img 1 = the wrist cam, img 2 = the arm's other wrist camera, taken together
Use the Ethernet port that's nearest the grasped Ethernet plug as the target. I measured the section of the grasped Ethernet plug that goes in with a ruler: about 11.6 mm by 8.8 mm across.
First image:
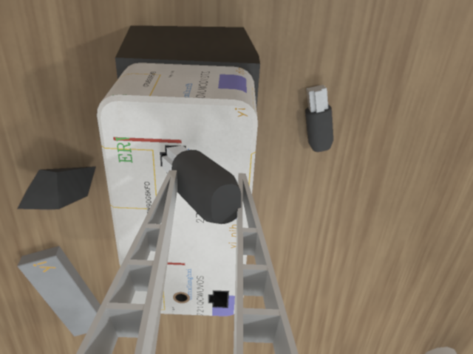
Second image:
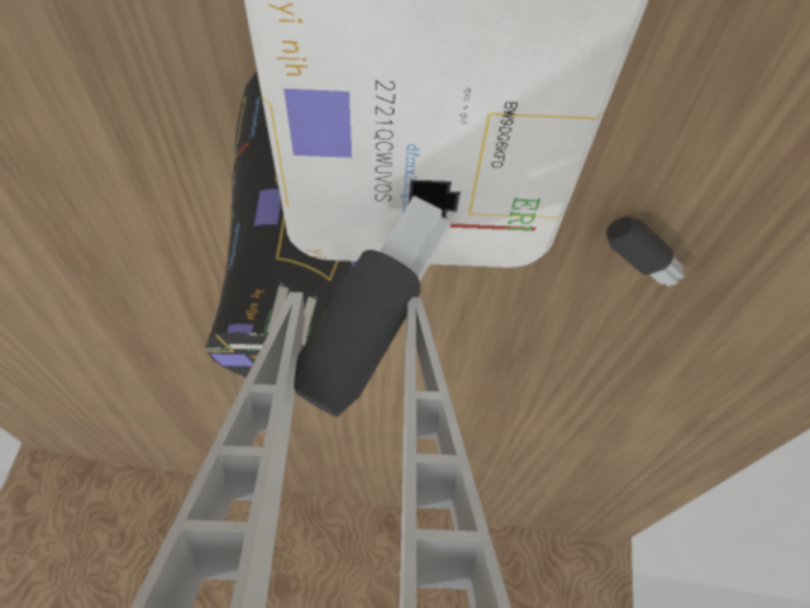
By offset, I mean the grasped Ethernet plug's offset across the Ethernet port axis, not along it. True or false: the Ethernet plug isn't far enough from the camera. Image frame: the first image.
True
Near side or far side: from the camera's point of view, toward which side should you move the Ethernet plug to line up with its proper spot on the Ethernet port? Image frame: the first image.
Far side
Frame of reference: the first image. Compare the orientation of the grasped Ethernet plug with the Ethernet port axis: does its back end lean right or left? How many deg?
23.5° right
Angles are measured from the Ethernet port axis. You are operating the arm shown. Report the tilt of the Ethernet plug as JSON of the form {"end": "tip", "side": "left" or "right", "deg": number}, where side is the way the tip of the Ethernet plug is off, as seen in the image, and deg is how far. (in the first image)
{"end": "tip", "side": "left", "deg": 23.5}
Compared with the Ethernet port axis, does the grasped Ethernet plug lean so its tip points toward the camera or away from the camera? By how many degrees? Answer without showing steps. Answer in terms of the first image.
19.6° away
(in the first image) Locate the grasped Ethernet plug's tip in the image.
[175, 160]
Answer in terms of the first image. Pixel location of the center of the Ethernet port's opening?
[176, 159]
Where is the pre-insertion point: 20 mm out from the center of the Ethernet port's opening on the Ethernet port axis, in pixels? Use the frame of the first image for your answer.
[168, 187]
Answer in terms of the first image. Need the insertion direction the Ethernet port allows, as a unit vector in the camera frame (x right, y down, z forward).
[0.02, -0.53, 0.85]
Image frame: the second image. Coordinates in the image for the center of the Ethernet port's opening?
[428, 200]
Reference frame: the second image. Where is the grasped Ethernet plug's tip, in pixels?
[427, 214]
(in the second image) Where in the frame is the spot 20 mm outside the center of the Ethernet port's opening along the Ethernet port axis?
[428, 279]
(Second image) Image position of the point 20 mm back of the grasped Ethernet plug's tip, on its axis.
[381, 291]
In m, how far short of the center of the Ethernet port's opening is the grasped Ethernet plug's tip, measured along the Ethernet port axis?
0.0027 m
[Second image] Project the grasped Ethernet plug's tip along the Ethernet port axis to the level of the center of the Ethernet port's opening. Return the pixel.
[427, 204]
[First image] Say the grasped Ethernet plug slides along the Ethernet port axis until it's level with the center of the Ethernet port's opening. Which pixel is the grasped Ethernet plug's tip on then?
[176, 156]
